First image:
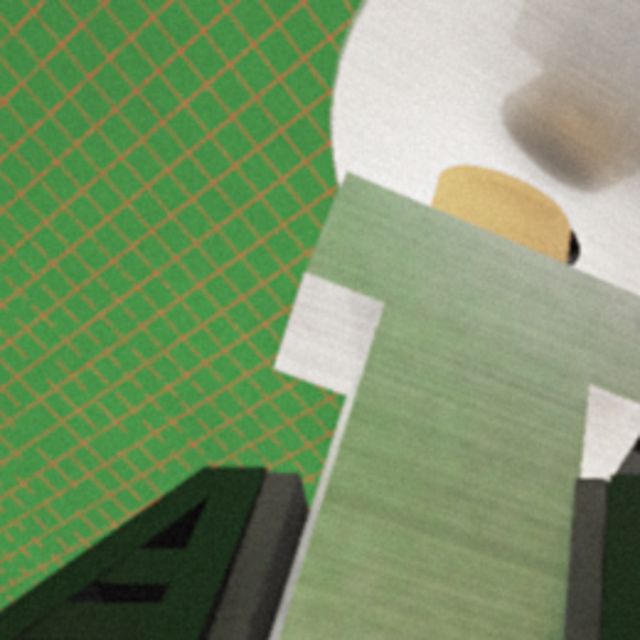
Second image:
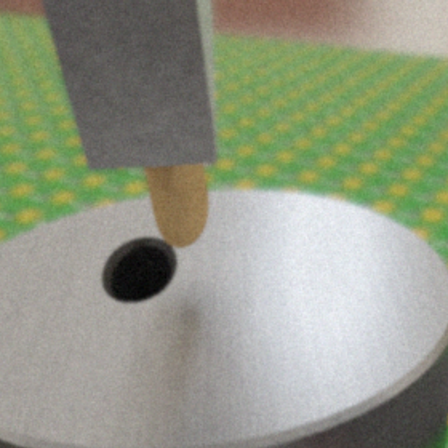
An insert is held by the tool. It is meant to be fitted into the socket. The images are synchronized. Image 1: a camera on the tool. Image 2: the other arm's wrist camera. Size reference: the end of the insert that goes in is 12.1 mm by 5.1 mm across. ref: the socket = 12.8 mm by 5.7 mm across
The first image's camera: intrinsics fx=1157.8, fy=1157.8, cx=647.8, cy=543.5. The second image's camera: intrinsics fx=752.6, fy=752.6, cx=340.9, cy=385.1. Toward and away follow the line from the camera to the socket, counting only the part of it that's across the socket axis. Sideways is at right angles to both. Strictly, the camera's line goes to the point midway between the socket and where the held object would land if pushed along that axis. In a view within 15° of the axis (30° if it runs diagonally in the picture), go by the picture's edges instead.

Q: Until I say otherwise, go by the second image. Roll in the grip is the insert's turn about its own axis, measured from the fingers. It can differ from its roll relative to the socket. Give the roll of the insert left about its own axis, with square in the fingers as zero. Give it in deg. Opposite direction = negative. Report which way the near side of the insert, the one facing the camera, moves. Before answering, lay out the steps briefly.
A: Across its tip, its midline runs from (156, 210) to (208, 207)
Square in the fingers, that would run from (158, 217) to (205, 201)
So it's rolled about 25° left
So: 25

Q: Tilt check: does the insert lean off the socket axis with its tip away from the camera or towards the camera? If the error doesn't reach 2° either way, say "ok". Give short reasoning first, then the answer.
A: If it were straight, the insert would be seen about 68° from end-on
It's seen about 55° from end-on
Its rear end leans 68 - 55 = 13° towards the camera, so its tip points away from the camera
So: Away

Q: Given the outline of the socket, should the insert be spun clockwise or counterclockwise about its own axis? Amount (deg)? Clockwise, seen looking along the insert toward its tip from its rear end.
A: 1° counterclockwise

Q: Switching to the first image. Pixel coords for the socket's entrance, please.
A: (512, 221)

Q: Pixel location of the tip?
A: (506, 199)

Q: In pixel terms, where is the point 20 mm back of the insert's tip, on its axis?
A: (477, 338)

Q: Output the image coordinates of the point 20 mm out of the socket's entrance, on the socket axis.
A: (433, 325)

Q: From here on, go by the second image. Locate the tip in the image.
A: (182, 209)

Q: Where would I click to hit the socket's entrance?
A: (140, 267)

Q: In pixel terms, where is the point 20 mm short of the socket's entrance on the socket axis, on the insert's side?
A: (98, 42)

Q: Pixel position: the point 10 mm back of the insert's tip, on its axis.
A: (164, 108)

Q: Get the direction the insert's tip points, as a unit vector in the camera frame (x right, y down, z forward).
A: [-0.01, 0.66, 0.76]

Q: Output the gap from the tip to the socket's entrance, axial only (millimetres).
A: 5.4

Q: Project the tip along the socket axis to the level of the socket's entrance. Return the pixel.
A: (189, 261)

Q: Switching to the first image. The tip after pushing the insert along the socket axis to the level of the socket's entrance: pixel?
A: (525, 175)

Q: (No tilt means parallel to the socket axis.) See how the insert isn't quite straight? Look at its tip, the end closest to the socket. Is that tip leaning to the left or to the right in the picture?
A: Left

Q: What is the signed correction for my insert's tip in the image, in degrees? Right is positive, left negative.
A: 13°

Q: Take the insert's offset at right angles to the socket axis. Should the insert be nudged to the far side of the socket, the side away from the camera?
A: Yes

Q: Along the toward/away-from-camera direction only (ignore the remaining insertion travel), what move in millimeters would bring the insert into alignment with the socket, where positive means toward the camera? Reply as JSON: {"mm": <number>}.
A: {"mm": -4.5}
